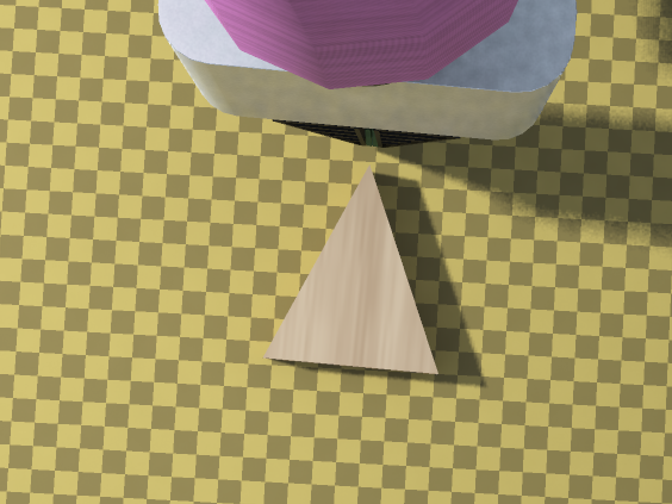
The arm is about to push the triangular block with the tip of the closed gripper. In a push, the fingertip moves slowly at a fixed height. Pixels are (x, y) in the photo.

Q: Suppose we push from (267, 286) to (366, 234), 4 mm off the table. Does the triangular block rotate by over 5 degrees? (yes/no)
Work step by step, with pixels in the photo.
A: In the photo, it goes mostly right.
The center of mass is at (357, 299).
The push's line passes above the center of mass.
Pushing right, above the center of mass, turns it clockwise.
Answer: yes
